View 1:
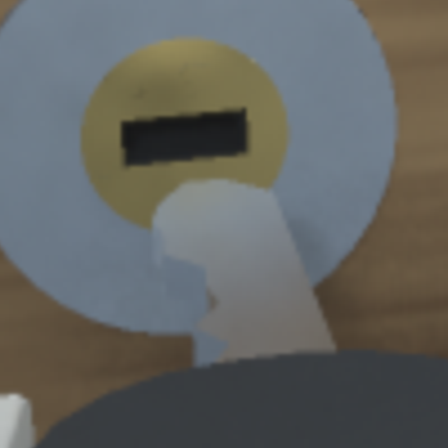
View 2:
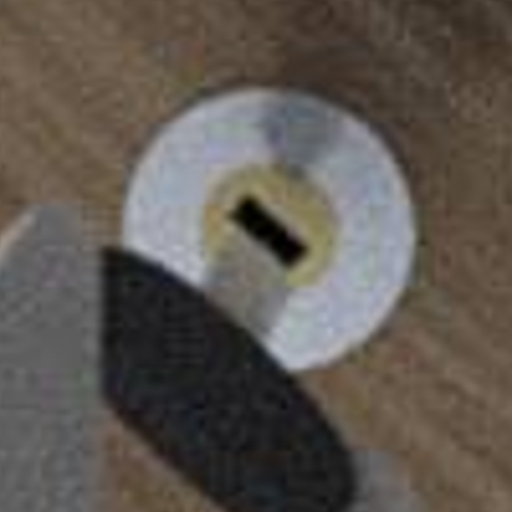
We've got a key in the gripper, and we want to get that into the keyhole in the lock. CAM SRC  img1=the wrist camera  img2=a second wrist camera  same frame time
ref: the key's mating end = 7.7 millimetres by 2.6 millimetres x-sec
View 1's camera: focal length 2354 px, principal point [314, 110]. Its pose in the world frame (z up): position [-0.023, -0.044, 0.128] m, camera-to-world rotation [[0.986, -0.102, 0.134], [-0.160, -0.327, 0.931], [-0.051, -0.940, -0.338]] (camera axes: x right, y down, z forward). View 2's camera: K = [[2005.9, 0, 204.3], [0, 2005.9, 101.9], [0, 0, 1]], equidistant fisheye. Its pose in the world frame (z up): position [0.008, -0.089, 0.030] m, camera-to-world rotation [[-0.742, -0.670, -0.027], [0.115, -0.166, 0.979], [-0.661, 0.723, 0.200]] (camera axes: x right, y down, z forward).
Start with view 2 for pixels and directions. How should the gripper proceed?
It's lined up and straight, so push it straight in.
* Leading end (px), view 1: [204, 200]
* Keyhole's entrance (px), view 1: [185, 137]
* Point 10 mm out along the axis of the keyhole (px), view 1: [202, 192]
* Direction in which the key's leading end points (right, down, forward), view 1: [-0.16, -0.33, 0.93]
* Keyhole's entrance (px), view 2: [268, 232]
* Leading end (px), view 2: [258, 261]
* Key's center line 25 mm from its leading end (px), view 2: [230, 337]
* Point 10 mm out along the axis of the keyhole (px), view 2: [259, 257]
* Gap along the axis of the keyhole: 11.4 mm
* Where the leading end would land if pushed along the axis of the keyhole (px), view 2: [268, 232]
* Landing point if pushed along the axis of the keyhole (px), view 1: [184, 137]
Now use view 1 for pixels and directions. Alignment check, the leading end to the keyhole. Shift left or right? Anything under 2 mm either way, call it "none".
none
